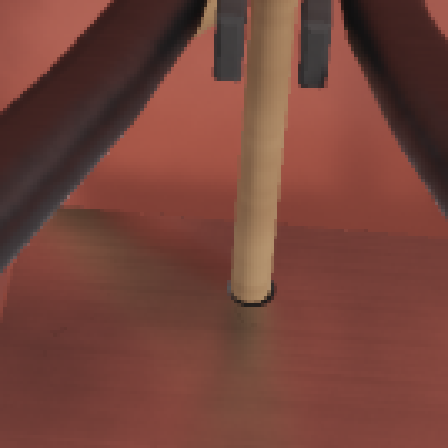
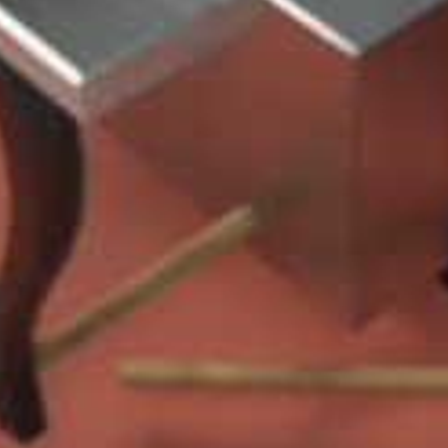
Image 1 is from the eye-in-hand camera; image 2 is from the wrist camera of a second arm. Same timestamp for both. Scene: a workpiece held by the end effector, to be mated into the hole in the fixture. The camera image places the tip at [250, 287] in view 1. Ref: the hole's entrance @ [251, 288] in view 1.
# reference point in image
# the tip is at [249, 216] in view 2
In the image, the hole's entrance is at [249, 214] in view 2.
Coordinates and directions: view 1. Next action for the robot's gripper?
It's lined up and straight, so guide it straight in.
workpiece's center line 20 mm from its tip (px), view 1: [261, 152]
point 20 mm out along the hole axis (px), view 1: [262, 153]
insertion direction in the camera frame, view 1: [-0.04, 0.79, 0.61]
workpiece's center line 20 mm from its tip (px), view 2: [162, 273]
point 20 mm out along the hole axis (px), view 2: [162, 272]
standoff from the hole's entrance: 0.2 mm
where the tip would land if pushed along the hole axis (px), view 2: [250, 215]
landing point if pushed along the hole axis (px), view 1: [250, 288]
